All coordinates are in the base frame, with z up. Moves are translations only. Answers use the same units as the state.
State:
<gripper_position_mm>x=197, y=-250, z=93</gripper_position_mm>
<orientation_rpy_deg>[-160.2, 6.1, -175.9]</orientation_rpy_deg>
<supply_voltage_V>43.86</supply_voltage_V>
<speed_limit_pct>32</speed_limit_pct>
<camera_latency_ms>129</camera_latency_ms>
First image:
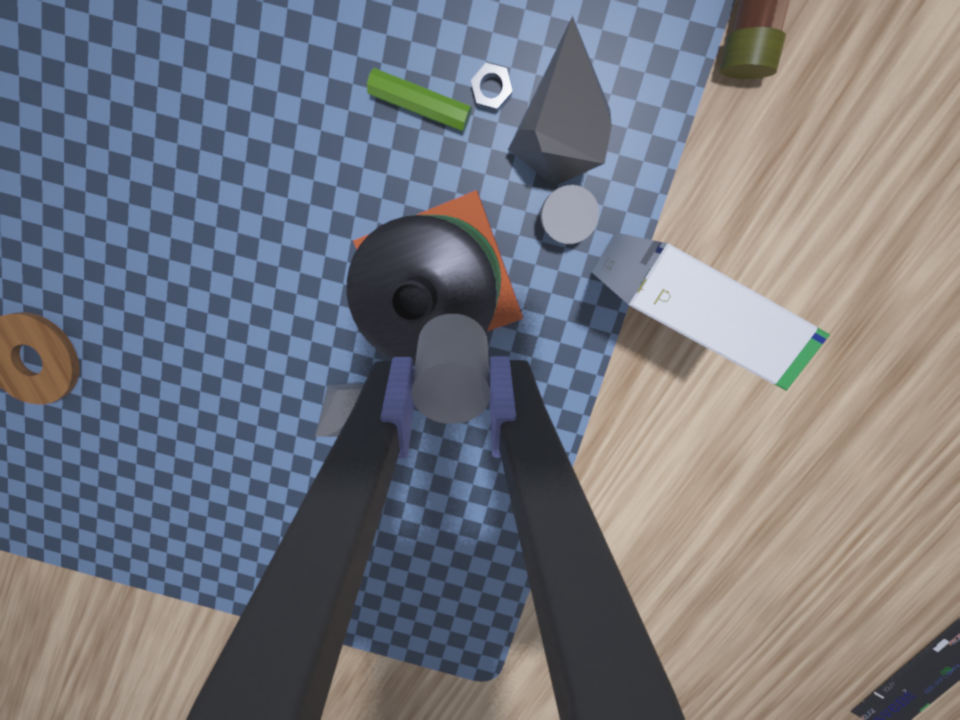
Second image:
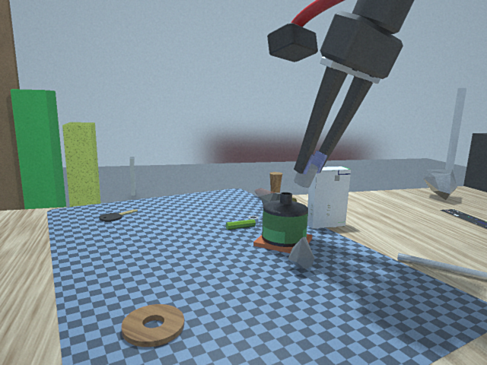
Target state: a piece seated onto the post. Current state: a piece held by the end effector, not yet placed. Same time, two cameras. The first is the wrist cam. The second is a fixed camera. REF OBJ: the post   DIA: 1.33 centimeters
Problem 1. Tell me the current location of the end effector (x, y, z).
x=197, y=-250, z=93
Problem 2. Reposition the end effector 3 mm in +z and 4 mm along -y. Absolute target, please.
x=197, y=-254, z=96
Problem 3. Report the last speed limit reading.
32%
